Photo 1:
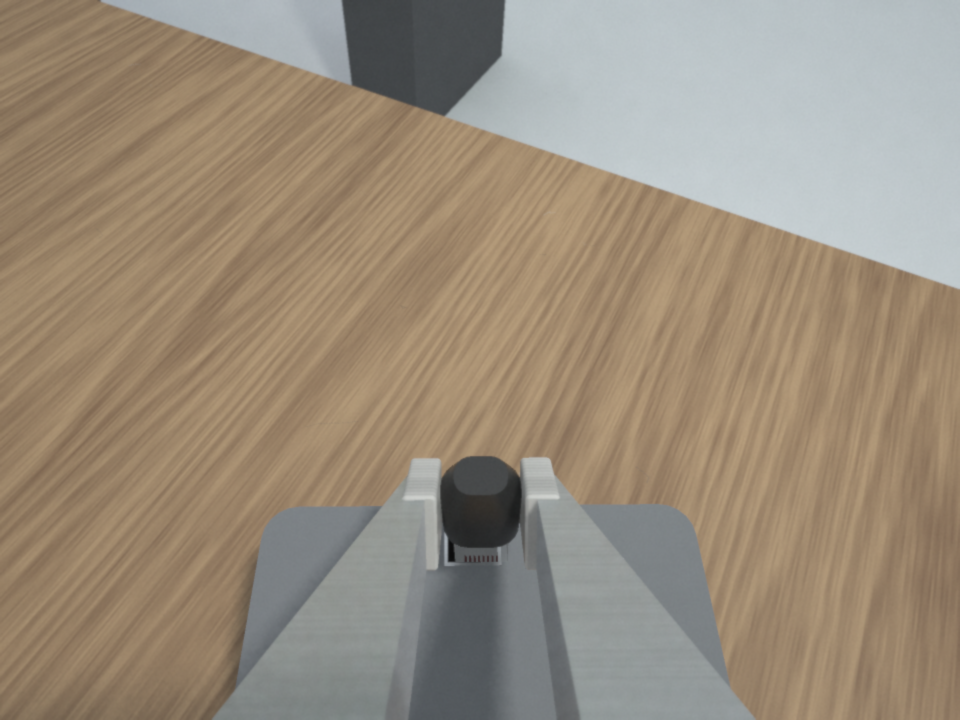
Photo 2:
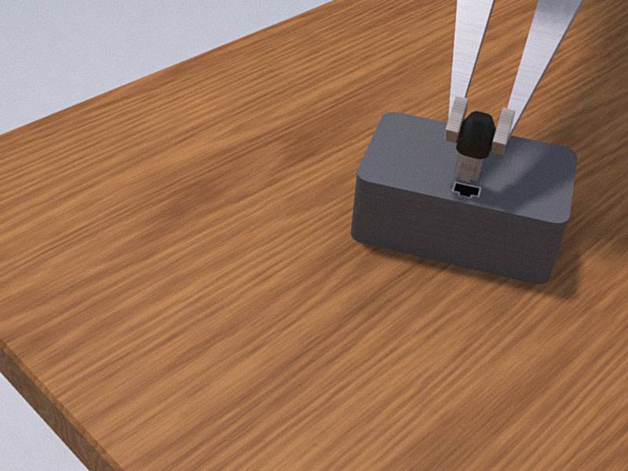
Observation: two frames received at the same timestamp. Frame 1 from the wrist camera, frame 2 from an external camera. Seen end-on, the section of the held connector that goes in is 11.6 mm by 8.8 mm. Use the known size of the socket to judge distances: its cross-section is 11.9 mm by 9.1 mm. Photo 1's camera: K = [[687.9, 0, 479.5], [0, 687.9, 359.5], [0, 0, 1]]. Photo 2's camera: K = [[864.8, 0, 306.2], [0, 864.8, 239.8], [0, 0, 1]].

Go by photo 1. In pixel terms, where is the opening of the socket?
(472, 548)

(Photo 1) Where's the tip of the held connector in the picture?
(481, 548)

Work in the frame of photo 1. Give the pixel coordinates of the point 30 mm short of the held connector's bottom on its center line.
(480, 485)

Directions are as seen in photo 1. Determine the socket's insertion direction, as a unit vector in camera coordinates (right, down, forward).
[-0.04, 0.60, 0.80]

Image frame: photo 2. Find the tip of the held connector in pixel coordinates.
(466, 174)

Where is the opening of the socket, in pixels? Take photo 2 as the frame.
(466, 189)

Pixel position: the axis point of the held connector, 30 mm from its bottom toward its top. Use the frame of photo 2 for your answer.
(479, 124)

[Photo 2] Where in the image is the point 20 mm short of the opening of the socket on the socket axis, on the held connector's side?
(473, 156)

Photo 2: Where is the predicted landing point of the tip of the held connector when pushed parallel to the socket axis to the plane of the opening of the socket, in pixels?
(464, 185)

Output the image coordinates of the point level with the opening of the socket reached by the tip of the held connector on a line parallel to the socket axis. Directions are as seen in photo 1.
(480, 559)

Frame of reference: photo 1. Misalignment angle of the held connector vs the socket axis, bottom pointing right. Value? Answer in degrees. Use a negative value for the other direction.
+3

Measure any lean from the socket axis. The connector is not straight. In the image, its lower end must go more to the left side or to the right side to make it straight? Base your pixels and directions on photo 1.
left

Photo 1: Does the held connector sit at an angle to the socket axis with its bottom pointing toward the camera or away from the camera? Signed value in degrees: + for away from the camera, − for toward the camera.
-1

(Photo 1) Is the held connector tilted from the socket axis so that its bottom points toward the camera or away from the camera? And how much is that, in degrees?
Toward, 1°

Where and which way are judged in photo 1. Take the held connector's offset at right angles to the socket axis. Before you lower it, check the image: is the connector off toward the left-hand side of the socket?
No

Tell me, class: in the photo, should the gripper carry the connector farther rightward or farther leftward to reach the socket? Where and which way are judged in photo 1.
It should carry it farther leftward.

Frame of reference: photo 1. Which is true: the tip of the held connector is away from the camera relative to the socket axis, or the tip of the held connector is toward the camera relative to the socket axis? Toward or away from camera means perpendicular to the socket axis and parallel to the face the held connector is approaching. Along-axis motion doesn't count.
Toward

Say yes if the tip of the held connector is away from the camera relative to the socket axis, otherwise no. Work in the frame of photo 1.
No

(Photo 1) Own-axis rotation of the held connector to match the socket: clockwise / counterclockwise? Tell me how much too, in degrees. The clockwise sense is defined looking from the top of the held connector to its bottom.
Counterclockwise, 1°

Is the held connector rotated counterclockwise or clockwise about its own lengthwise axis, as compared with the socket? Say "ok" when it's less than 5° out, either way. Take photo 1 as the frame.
ok

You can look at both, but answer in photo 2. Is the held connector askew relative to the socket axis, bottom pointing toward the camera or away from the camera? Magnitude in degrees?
Away, 2°

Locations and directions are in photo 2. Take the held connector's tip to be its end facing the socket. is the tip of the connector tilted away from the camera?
yes
